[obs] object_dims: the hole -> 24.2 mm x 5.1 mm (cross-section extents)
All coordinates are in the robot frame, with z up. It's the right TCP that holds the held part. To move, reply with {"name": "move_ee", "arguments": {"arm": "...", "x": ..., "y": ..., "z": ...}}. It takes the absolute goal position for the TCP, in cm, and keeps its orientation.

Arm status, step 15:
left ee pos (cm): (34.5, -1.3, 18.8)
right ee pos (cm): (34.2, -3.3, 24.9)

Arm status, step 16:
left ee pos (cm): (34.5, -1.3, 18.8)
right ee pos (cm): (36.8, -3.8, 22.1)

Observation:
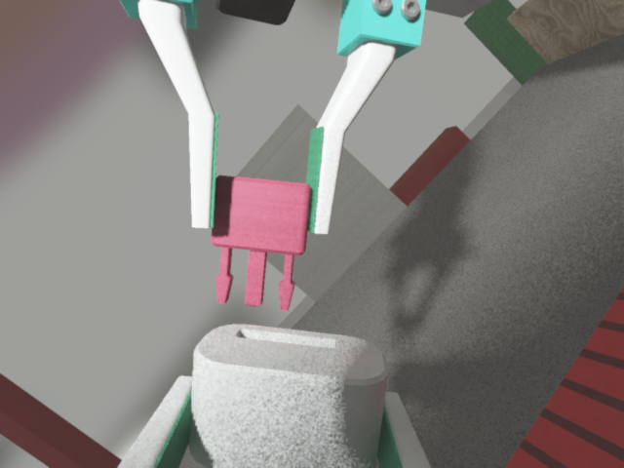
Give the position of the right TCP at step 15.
(34.2, -3.3, 24.9)

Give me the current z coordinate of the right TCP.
22.1 cm
